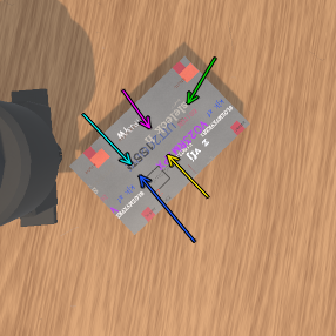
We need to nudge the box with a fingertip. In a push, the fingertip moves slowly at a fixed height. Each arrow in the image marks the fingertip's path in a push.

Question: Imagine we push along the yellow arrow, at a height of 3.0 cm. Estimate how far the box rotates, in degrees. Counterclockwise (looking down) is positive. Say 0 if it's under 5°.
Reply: 0
